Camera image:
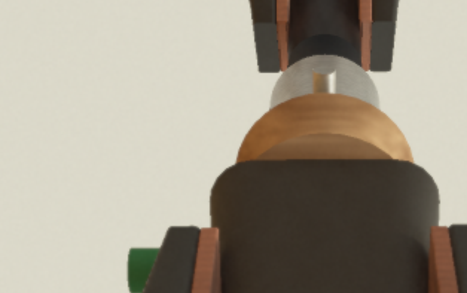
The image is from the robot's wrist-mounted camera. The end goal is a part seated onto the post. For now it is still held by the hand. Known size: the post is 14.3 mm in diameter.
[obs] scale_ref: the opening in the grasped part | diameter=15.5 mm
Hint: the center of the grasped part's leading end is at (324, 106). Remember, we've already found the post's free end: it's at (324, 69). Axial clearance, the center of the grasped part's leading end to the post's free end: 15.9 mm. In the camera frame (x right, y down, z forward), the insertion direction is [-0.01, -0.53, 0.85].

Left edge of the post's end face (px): (287, 69)
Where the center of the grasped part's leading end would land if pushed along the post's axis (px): (324, 69)
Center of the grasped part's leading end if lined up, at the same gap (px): (324, 105)
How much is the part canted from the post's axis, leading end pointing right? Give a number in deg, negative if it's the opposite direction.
0
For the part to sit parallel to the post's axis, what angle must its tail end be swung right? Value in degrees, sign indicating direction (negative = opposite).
0
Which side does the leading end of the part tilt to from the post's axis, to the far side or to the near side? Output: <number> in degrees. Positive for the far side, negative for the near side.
4
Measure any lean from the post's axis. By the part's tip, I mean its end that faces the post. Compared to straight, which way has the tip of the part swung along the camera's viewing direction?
Away from the camera
